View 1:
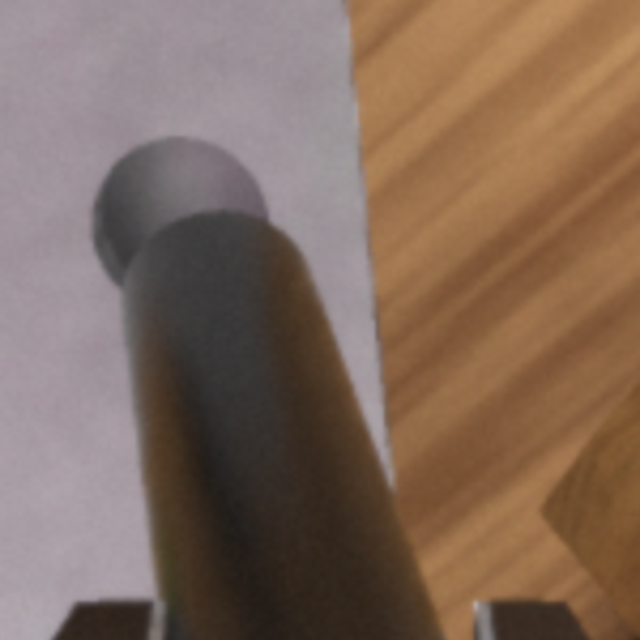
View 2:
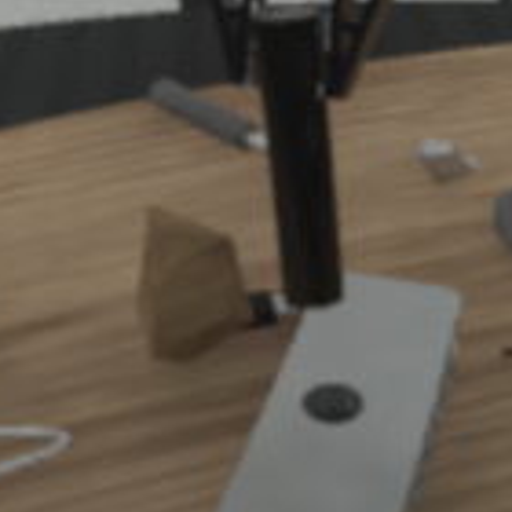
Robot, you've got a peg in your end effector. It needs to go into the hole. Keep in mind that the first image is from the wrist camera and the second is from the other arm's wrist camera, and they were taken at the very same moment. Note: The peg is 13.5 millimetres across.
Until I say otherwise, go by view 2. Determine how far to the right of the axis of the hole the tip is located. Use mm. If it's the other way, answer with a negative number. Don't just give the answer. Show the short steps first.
Tip at [313, 296], hole at [333, 403]
Gap along the axis ≈ 29.1 mm
Pushed straight in, it lands at [314, 398]
Its miss has a component of 18.1 px left
Scale that way ≈ 4.28 px/mm
Offset = 18.1 / 4.28 = 4.2 mm
Final answer: -4.2
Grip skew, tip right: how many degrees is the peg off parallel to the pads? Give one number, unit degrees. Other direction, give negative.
8
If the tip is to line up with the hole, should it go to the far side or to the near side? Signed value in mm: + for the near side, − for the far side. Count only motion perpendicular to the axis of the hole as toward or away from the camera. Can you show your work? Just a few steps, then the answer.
Tip at [313, 296], hole at [333, 403]
Gap along the axis ≈ 29.1 mm
Pushed straight in, it lands at [314, 398]
Its miss has a component of 4.7 px to the far side
Scale that way ≈ 2.77 px/mm
Offset = 4.7 / 2.77 = 1.7 mm
Final answer: 1.7
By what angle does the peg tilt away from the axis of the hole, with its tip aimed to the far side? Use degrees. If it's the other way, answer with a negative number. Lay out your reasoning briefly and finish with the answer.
If it were straight, the peg would be seen about 55° from end-on
It's seen about 66° from end-on
Its back end leans 66 - 55 = 11° to the far side, so its tip points to the near side
Final answer: -11
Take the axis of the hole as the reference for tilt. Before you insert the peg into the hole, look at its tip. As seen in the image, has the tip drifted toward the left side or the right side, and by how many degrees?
The right side, 4 degrees
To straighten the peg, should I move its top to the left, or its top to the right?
Top to the right
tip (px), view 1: [219, 305]
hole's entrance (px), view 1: [180, 227]
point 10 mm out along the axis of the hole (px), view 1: [171, 250]
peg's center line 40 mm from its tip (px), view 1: [287, 587]
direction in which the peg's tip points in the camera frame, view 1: [-0.13, -0.50, 0.86]
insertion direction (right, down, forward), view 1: [0.00, -0.36, 0.93]
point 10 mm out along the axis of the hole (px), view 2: [333, 369]
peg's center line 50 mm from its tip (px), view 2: [291, 73]
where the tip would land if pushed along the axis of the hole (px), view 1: [235, 229]
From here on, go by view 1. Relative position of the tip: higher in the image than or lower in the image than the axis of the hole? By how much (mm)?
lower, 0.1 mm
